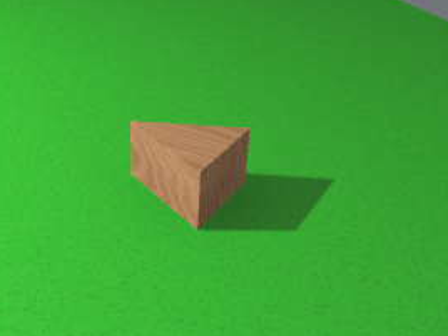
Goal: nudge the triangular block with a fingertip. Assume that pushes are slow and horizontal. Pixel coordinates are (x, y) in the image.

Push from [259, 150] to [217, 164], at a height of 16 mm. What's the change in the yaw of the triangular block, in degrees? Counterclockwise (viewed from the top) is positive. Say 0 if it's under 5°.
-27
